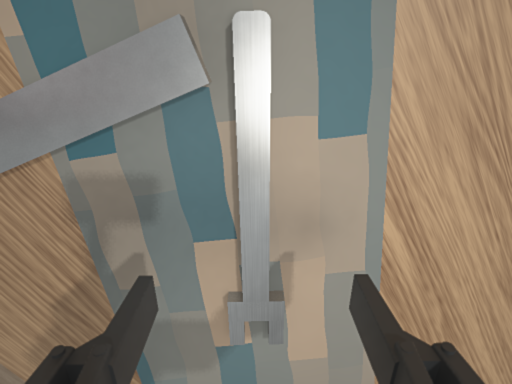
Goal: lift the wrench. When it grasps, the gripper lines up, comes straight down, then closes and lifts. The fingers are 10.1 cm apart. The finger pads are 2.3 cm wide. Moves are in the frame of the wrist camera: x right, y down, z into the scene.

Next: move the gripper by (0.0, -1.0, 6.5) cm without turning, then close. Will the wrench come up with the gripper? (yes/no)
yes

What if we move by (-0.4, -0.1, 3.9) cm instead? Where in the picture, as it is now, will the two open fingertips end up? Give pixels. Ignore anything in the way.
(169, 271) and (326, 270)
